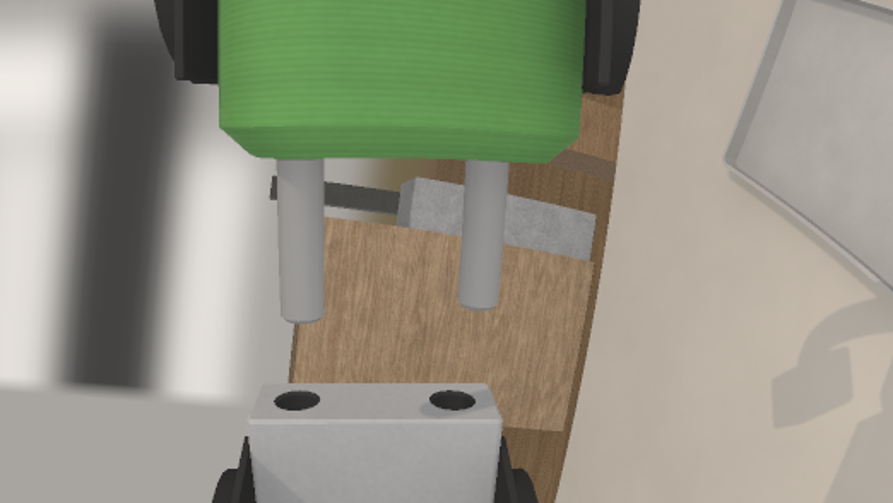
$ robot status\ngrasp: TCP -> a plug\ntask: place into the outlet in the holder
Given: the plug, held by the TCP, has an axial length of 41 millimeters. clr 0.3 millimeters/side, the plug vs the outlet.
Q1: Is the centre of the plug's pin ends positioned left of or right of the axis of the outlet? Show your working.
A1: Tip at (394,311), outlet at (374,400)
Gap along the axis ≈ 13.5 mm
Pushed straight in, it lands at (392,427)
Its miss has a component of 18.0 px right
Scale that way ≈ 8.57 px/mm
Offset = 18.0 / 8.57 = 2.1 mm
Answer: Right
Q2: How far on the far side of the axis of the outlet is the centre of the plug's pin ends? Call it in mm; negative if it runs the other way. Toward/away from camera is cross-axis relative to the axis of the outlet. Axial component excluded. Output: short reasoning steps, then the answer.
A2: Tip at (394,311), outlet at (374,400)
Gap along the axis ≈ 13.5 mm
Pushed straight in, it lands at (392,427)
Its miss has a component of 27.5 px toward the camera
Scale that way ≈ 3.85 px/mm
Offset = 27.5 / 3.85 = 7.1 mm
Answer: -7.1
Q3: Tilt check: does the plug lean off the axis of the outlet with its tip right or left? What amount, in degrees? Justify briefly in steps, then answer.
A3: Tip at (394,311)
30 mm back along its center line: (402,13)
If it were straight, that would be at (395,14)
The difference has a component of 6.4 px right
At about 10.79 px/mm, that's 6.4 / 10.79 = 0.6 mm
Its tail end leans asin(0.6 / 30) = 1° that way, so its tip points left
Answer: Left, 1°
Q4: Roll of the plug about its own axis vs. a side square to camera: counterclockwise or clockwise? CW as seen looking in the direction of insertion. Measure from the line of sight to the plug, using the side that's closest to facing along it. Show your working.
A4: Across its tip, its midline runs from (282,320) to (494,305)
Square to the camera, that would run from (282,309) to (505,316)
So it's rolled about 19° counterclockwise
Answer: Counterclockwise
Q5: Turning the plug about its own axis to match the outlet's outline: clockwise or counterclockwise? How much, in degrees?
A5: Clockwise, 17°
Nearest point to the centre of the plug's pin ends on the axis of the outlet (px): (374,292)
